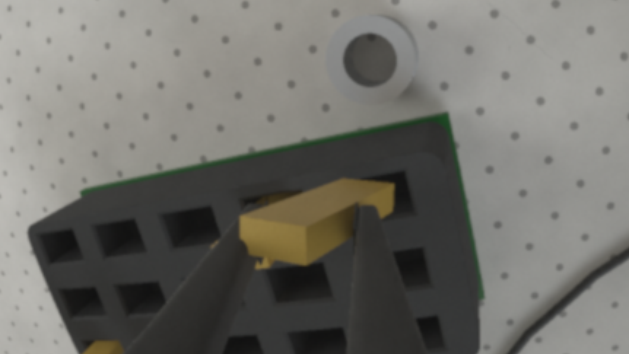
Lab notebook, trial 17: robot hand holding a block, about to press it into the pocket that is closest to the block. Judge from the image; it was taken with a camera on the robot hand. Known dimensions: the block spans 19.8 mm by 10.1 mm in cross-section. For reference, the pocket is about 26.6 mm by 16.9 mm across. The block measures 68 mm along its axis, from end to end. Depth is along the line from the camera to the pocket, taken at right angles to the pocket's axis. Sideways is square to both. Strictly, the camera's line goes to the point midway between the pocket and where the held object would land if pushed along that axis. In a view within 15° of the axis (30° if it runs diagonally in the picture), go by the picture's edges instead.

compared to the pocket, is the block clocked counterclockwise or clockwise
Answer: clockwise
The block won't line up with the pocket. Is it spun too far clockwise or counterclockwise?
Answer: It's spun 13.8° too far clockwise.
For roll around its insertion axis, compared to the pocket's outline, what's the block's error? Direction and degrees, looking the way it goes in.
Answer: Clockwise 13.8°
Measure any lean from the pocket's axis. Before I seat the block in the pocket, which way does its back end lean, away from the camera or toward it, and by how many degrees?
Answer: Toward the camera, by 2.6 degrees.
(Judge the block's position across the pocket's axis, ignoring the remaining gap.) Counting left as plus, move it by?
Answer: -3.4 mm
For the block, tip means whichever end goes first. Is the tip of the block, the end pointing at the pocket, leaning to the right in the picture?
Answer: Yes
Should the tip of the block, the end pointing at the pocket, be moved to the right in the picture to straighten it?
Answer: No
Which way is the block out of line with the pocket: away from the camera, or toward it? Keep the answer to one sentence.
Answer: It is out of line toward the camera.
